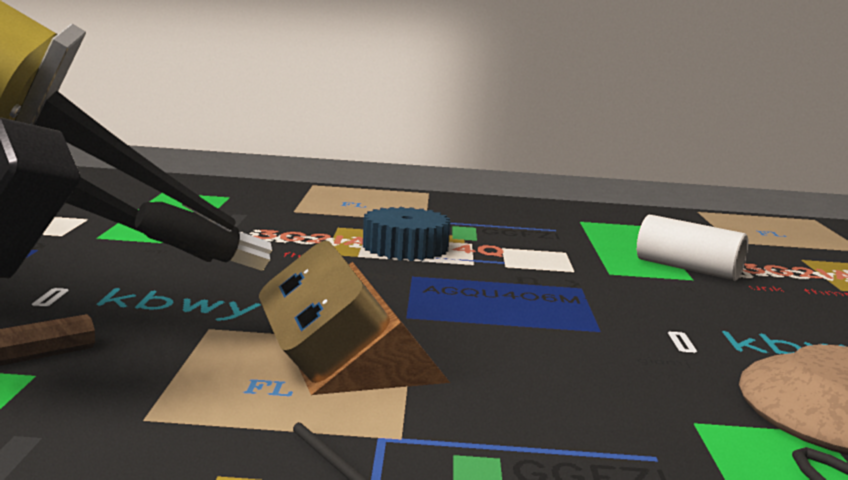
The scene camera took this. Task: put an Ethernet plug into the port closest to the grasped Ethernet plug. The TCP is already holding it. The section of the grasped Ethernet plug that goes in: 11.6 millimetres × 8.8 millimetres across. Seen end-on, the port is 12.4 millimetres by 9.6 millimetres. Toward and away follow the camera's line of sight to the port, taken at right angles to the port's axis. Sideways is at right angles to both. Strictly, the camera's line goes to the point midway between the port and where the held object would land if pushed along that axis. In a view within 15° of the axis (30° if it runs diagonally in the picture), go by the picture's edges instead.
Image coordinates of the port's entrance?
x=290, y=285
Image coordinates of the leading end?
x=265, y=255
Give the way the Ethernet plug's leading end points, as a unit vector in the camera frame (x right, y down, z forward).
[0.79, 0.30, 0.53]
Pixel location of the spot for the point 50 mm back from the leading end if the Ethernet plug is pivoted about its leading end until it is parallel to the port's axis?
x=185, y=162
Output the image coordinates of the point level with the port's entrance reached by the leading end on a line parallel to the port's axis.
x=288, y=282
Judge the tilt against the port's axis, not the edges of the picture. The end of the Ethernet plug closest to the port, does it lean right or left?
It leans right.
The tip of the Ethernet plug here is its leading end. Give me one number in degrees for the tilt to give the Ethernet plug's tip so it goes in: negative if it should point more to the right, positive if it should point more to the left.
+29°
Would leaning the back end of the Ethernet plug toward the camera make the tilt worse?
Yes
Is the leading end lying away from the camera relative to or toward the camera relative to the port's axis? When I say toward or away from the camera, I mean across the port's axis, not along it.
away
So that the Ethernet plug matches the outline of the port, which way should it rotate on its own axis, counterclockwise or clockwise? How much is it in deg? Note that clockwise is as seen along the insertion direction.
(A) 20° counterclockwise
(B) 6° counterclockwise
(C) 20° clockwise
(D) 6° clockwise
A
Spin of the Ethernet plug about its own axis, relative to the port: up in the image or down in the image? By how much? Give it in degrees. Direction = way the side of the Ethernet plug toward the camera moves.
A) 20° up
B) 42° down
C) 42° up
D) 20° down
D
